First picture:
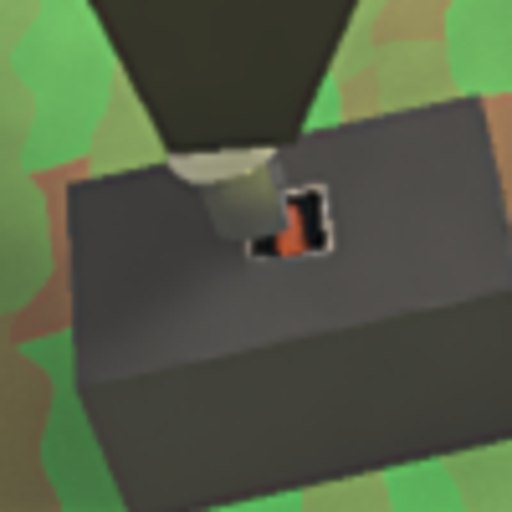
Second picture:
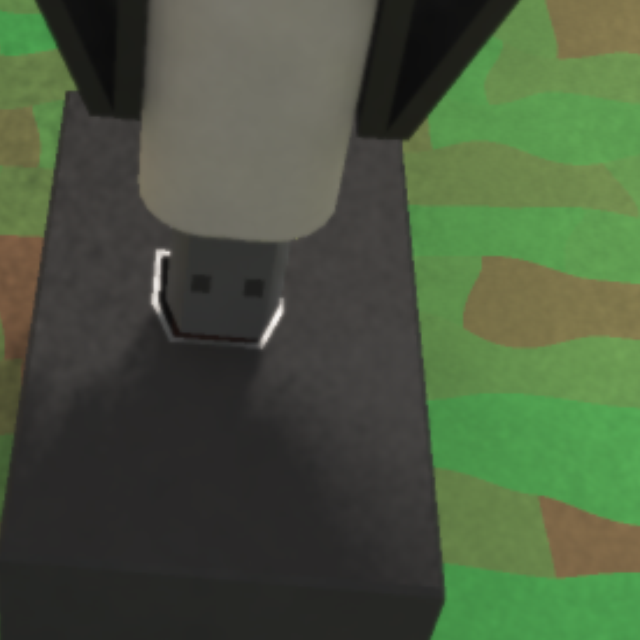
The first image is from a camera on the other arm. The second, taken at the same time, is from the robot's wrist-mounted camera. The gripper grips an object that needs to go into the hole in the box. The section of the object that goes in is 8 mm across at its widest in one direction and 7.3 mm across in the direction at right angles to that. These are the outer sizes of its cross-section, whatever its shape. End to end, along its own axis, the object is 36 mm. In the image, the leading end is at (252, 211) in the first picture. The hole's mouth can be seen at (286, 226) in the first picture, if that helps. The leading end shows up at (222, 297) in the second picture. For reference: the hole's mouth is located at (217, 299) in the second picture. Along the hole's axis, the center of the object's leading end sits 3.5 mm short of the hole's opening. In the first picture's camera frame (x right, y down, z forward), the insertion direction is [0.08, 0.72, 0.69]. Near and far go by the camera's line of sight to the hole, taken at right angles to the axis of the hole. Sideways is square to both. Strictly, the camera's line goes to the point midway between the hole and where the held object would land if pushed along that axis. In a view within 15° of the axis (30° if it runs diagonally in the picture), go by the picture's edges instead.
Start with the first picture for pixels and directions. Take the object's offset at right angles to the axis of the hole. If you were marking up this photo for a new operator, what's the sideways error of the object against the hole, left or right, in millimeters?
Left, 3 mm
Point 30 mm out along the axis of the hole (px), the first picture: (225, 28)
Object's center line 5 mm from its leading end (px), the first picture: (241, 180)
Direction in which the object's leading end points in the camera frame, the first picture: [0.11, 0.72, 0.69]
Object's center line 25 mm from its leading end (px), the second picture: (257, 26)
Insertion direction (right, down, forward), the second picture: [-0.02, 0.70, 0.71]
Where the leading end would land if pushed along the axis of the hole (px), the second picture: (218, 328)
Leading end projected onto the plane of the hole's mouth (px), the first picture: (259, 233)
